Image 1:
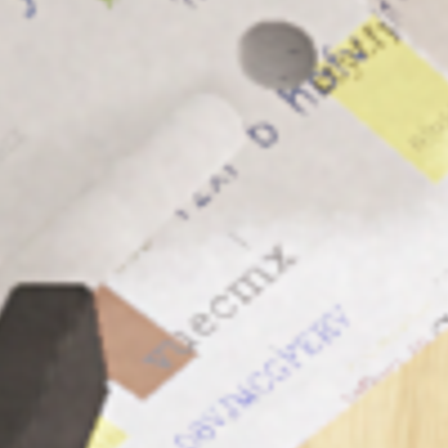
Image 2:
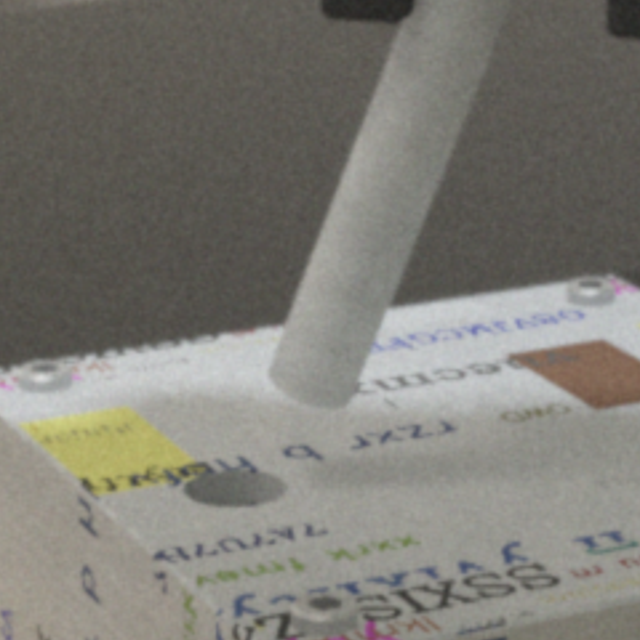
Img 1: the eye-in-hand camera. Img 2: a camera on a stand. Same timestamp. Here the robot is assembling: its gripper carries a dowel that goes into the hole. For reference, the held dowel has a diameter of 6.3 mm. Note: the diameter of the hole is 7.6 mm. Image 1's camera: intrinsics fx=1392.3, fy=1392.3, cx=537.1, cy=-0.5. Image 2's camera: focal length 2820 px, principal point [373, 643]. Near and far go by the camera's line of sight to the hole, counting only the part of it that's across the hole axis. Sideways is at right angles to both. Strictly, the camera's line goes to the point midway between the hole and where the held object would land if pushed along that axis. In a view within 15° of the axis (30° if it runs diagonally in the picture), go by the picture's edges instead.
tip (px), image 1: [213, 125]
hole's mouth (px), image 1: [277, 55]
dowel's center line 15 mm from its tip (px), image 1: [110, 219]
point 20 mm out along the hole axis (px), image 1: [237, 175]
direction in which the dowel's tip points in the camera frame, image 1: [0.35, -0.43, 0.83]
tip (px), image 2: [309, 386]
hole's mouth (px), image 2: [235, 488]
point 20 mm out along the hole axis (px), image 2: [228, 221]
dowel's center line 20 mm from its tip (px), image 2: [407, 138]
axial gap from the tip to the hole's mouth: 7.3 mm
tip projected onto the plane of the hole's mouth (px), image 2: [310, 481]
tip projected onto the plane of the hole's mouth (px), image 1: [228, 84]
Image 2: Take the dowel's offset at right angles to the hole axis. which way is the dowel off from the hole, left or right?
right
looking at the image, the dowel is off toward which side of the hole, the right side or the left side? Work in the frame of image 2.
the right side
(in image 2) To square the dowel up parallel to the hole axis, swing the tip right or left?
right
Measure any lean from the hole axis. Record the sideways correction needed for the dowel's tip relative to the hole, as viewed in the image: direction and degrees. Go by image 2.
Right, 20°
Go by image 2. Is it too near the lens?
No
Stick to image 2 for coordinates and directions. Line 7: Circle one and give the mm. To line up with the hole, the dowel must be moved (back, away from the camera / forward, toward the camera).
Forward, toward the camera, 1.2 mm
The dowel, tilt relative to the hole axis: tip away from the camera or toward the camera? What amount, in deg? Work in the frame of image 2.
away, 7°
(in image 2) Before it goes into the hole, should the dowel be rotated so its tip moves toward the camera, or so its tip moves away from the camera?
It should be rotated so its tip moves toward the camera.
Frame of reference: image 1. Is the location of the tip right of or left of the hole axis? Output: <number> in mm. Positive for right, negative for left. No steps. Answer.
-3.3
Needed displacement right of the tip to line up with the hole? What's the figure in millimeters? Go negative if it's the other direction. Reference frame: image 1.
3.3
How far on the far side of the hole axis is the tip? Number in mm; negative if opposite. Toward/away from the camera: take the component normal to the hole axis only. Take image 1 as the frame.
4.6
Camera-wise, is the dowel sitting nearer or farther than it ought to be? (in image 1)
farther
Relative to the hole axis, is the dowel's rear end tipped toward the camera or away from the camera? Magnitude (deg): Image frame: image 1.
away, 9°
